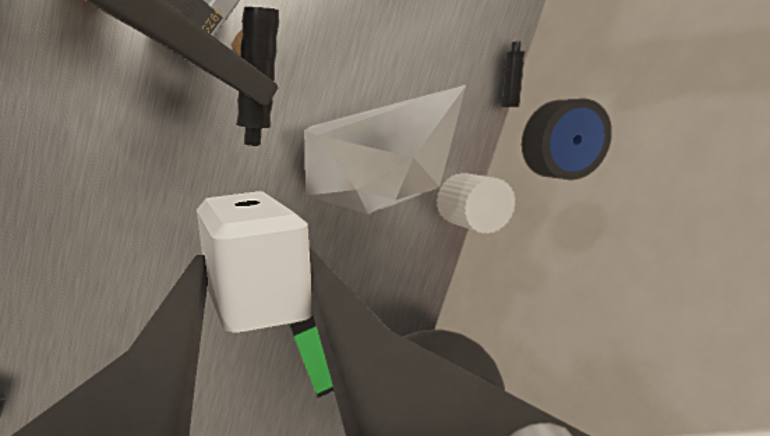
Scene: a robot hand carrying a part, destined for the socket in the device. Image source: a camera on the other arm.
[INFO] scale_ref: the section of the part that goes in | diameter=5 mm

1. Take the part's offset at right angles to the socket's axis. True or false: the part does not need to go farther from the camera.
True
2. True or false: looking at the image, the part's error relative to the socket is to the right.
True
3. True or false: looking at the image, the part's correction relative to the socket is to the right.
False
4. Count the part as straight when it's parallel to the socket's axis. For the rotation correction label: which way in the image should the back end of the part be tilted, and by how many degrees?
Left, 9°
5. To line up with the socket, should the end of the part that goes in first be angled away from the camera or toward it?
toward
